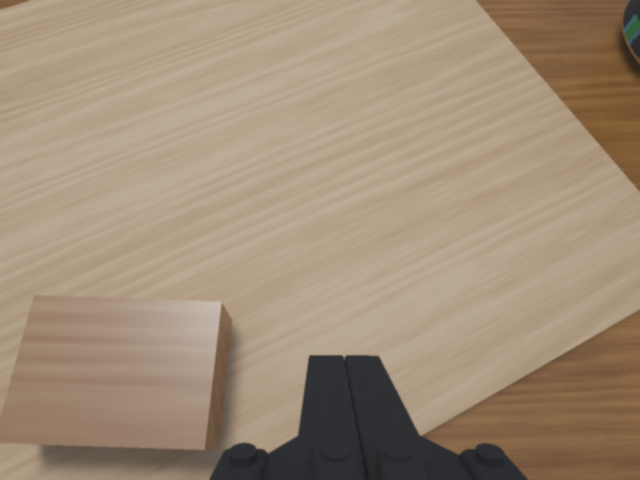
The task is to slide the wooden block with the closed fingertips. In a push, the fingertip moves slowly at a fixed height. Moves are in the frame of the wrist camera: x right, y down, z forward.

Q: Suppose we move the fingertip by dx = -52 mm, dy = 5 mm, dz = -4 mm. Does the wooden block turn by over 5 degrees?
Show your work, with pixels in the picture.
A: The push goes from (343, 380) to (146, 403).
In the picture, it goes mostly left.
The center of mass is at (128, 373). Projected to the push's height, it's at (120, 370).
The push's line passes below the center of mass.
Pushing left, below the center of mass, turns it clockwise.
Answer: Yes

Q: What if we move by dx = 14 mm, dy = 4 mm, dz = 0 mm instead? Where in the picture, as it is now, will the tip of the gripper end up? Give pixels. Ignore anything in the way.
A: (394, 396)
